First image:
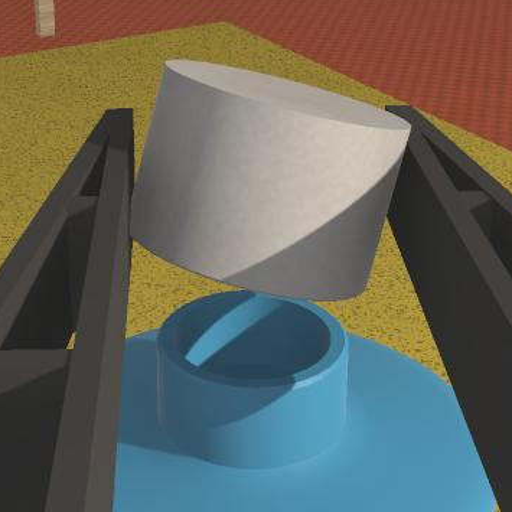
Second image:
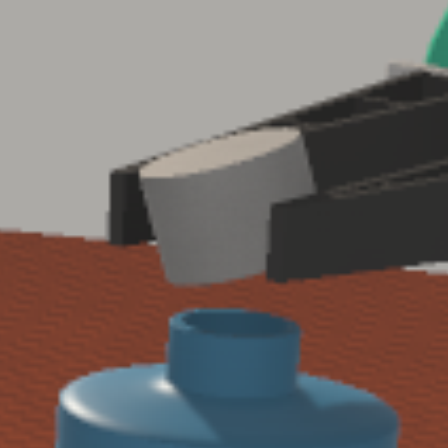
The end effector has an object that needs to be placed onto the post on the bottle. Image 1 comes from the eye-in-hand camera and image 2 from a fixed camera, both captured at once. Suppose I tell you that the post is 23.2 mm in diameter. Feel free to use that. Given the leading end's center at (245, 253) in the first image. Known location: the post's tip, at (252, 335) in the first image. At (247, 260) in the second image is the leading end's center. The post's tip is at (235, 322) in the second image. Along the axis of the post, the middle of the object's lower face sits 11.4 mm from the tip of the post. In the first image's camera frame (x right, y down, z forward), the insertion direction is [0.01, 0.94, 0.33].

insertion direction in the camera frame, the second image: [-0.08, 0.97, 0.22]
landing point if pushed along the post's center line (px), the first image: (244, 338)

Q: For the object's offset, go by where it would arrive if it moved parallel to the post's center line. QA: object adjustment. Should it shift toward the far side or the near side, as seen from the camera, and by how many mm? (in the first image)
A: Far side, 0.8 mm
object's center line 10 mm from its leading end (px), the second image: (233, 205)
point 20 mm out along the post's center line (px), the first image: (253, 183)
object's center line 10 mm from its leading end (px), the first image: (266, 172)

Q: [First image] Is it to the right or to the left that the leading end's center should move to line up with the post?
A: right

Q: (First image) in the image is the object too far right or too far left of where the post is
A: too far left
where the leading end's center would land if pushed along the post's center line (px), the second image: (242, 323)

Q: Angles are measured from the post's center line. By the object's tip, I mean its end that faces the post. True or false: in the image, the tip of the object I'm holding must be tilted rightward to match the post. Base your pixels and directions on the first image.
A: True

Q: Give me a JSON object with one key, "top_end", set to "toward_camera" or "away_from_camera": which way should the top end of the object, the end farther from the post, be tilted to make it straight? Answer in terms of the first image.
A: {"top_end": "toward_camera"}

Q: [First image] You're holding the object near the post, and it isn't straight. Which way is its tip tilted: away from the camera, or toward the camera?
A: toward
